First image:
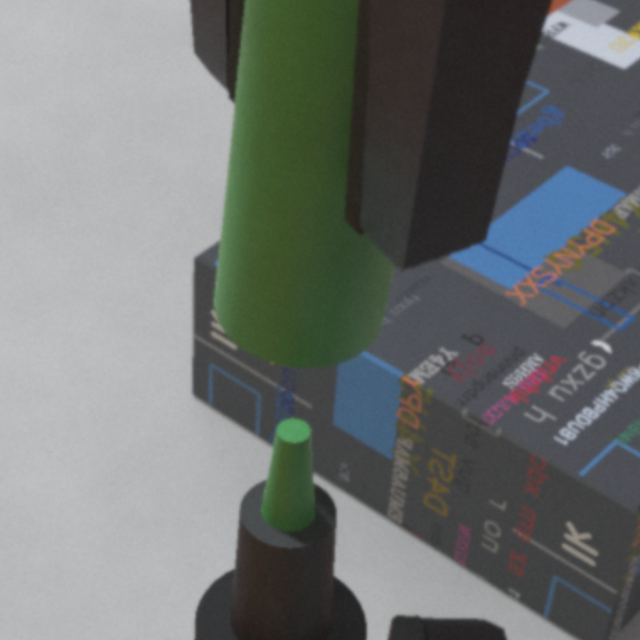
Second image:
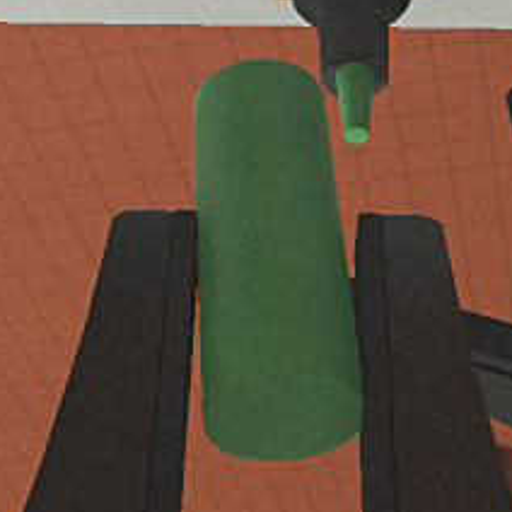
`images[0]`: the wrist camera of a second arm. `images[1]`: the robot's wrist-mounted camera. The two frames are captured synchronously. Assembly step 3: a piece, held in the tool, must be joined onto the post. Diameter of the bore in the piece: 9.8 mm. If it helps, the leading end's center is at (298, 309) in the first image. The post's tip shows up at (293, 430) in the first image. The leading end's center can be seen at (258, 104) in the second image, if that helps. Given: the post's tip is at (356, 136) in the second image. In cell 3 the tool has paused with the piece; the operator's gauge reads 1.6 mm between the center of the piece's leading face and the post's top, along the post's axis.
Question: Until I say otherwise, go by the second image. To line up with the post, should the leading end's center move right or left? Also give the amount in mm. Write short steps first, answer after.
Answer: Leading end at (258, 104), post at (356, 136)
Gap along the axis ≈ 1.6 mm
Pushed straight on, it lands at (259, 93)
Its miss has a component of 97.5 px left
Scale that way ≈ 9.47 px/mm
Offset = 97.5 / 9.47 = 10.3 mm
Answer: 10.3 mm right
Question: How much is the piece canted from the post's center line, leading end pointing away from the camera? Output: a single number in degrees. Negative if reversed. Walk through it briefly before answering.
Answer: If it were straight, the piece would be seen about 47° from end-on
It's seen about 46° from end-on
Its tail end leans 47 - 46 = 1° closer to the camera, so its leading end points farther from the camera
Answer: 1
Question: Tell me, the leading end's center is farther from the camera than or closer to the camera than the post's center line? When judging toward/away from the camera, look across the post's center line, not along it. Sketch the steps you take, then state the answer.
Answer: The second image: leading end at (258, 104), post at (356, 136)
The first image: leading end at (298, 309), post at (293, 430)
Let g be the gap along the axis, d the offset away from the second image's camera, and s the offset to the right in the second image
s ≈ -10.3 mm
In the second image it looks -3.5 mm out along the axis: 0.75 g + 0.66 d + 0.03 s = -3.5
In the first image it looks 9.7 mm out along the axis: 0.72 g - 0.39 d - 0.58 s = 9.7
Solving: g = 1.6 mm, d = -6.6 mm
Answer: closer
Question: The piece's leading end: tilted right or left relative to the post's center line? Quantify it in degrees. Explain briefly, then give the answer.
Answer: Leading end at (258, 104)
30 mm back along its center line: (279, 353)
If it were straight, that would be at (249, 358)
The difference has a component of 29.9 px right
At about 11.56 px/mm, that's 29.9 / 11.56 = 2.6 mm
Its tail end leans asin(2.6 / 30) = 5° that way, so its leading end points left
Answer: 5° left
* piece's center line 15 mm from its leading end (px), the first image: (320, 164)
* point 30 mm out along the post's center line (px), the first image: (316, 95)
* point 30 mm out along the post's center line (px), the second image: (365, 382)
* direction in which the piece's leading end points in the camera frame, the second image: [-0.08, -0.69, 0.72]
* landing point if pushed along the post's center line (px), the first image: (297, 325)
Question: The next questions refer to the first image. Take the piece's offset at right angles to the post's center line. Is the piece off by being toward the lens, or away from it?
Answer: Away from the lens, 12.3 mm.
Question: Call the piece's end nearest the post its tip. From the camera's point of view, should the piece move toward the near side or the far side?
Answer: Toward the near side.
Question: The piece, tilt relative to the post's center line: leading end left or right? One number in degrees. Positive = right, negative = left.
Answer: -4
